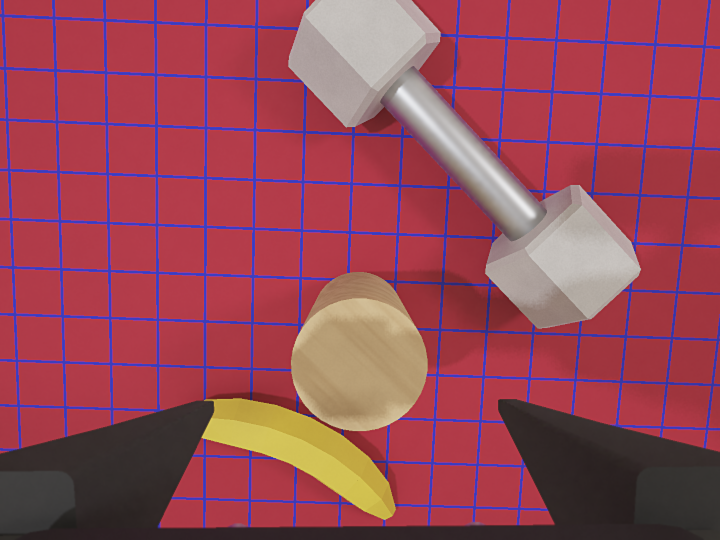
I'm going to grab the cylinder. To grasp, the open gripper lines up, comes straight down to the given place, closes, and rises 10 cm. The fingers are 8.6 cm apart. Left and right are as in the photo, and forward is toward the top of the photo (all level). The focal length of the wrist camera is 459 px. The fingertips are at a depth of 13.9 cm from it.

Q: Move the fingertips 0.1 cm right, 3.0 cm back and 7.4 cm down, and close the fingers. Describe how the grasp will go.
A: It slips out as the fingers close.

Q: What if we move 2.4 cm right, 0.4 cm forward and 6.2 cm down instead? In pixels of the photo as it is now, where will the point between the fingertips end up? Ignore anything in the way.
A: (411, 340)

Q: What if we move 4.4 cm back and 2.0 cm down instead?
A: (356, 502)
